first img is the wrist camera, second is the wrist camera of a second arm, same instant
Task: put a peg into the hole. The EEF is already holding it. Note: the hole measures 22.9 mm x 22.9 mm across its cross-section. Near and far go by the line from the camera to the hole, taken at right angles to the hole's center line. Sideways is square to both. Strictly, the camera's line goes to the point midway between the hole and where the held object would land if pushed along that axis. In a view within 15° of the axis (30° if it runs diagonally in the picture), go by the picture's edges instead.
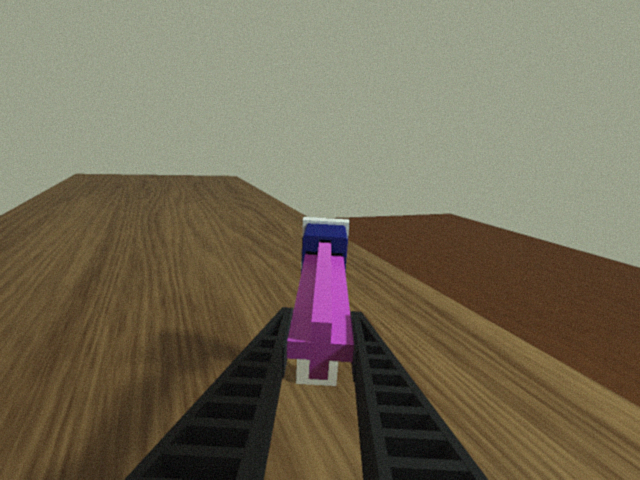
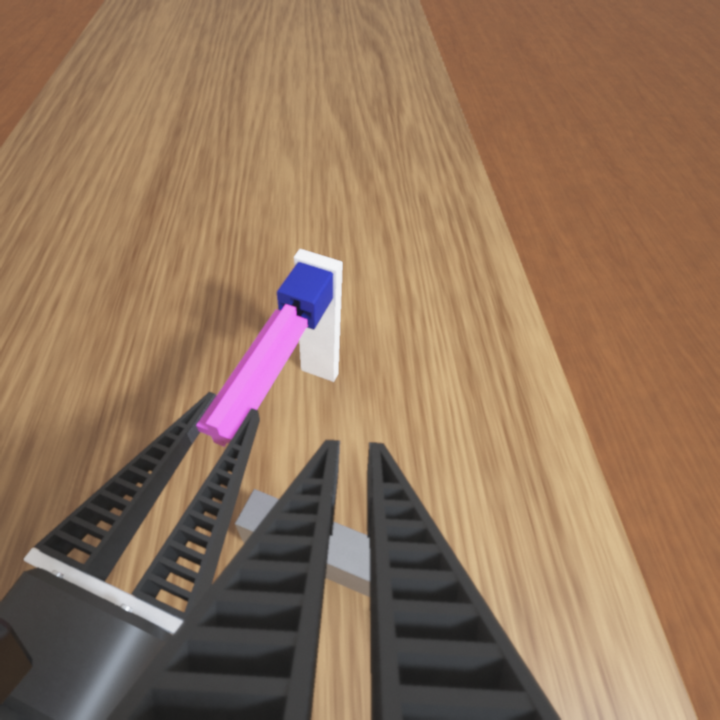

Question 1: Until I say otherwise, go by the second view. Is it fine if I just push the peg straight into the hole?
Yes. It's lined up and straight, so slide it straight in.

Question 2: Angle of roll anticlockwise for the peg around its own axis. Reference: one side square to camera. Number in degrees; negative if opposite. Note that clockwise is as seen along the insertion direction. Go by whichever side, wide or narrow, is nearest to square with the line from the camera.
24
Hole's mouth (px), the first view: (324, 257)
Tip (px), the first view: (323, 261)
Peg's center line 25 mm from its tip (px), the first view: (323, 276)
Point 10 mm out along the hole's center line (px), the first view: (323, 263)
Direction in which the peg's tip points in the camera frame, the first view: [0.01, -0.29, 0.96]
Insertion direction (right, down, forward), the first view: [0.01, -0.29, 0.96]
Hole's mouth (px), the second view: (295, 311)
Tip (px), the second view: (291, 317)
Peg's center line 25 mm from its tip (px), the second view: (274, 345)
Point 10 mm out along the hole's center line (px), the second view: (289, 321)
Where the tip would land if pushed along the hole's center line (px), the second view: (295, 311)
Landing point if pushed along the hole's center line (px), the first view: (324, 257)
